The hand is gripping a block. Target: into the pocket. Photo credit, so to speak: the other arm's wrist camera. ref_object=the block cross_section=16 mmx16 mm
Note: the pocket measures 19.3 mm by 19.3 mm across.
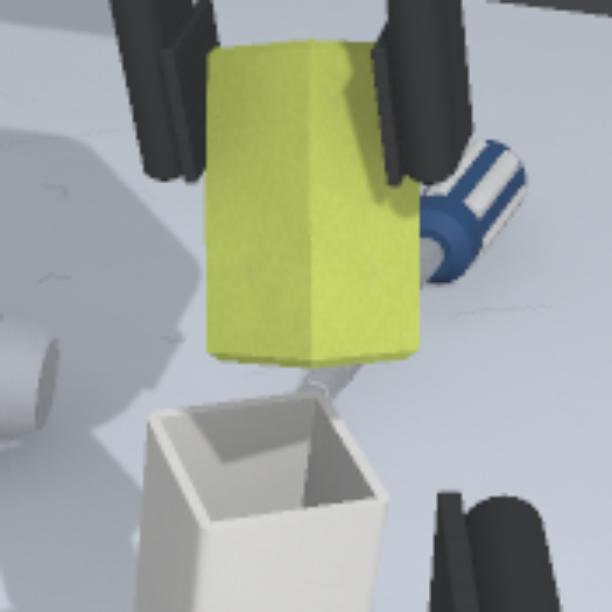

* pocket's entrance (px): [265, 457]
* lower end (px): [312, 360]
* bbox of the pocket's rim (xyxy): [159, 397, 376, 522]
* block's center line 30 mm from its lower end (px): [310, 74]
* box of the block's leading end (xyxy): [220, 352, 405, 368]
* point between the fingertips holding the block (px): [307, 155]
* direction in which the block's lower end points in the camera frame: [0.02, 0.99, 0.14]
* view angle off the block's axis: 85°
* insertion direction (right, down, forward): [-0.07, 0.79, 0.61]
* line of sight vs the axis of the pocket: 53°
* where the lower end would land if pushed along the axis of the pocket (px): [298, 473]

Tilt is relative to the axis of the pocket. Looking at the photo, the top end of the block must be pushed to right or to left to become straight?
right

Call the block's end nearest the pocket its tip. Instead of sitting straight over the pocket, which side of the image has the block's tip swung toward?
Right

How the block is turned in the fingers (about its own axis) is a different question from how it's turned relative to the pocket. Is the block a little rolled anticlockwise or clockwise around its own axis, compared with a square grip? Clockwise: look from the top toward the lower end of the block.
clockwise

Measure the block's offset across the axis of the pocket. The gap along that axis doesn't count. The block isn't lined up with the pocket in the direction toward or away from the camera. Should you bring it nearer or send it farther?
Farther

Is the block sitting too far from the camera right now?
No

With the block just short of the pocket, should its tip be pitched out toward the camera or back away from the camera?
Back away from the camera

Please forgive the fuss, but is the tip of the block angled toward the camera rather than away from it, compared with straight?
Yes

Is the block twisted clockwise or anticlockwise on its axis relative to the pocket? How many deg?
anticlockwise, 23°

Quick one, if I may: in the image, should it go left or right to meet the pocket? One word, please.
left

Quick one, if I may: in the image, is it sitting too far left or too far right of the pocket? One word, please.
right
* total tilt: 30°
